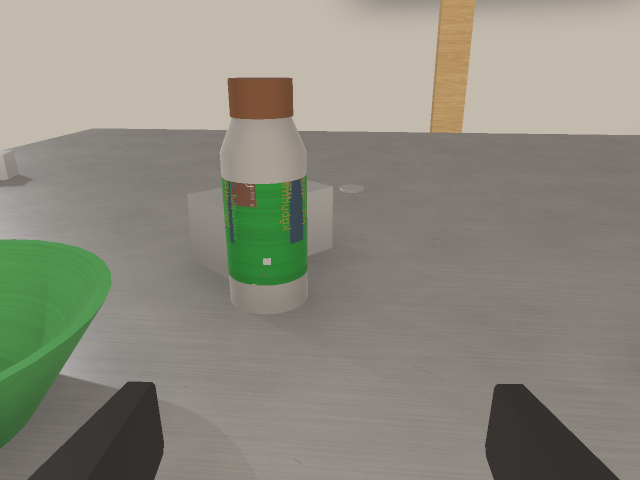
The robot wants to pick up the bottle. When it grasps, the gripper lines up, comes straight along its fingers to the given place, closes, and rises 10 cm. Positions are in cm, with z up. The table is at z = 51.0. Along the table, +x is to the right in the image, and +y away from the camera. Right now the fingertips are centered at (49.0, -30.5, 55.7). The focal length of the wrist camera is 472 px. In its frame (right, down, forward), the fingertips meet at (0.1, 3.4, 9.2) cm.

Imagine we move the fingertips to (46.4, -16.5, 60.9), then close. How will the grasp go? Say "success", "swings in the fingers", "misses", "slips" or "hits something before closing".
success

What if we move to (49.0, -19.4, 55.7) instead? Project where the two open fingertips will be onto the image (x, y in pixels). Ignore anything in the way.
(245, 226) and (399, 227)

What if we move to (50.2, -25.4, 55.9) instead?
(253, 288) and (471, 288)

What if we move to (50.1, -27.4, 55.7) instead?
(239, 329) and (489, 331)
